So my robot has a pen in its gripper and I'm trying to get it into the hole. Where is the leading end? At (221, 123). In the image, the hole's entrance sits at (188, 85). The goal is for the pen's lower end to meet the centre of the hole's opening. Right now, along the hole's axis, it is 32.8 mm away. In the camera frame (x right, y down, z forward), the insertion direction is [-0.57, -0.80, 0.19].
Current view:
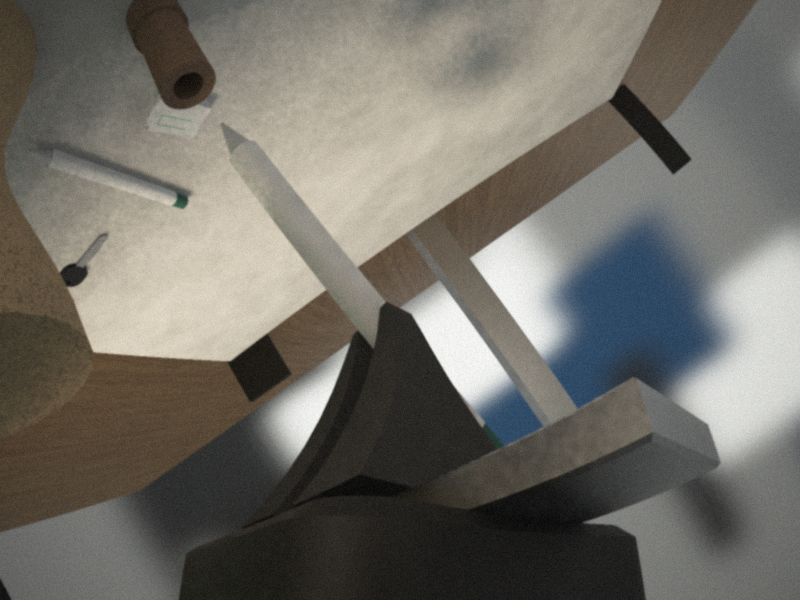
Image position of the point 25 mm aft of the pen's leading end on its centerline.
(263, 179)
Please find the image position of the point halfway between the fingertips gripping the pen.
(381, 322)
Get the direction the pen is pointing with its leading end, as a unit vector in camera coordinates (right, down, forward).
[-0.63, -0.77, 0.09]
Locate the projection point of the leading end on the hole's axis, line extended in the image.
(218, 142)
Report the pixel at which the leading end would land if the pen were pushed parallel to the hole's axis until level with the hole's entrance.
(190, 68)
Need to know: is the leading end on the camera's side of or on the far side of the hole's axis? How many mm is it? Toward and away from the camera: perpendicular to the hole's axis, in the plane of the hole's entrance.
6.7 mm to the camera's side
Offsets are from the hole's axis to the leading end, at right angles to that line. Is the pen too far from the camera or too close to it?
Too close to the camera, by 6.7 mm.
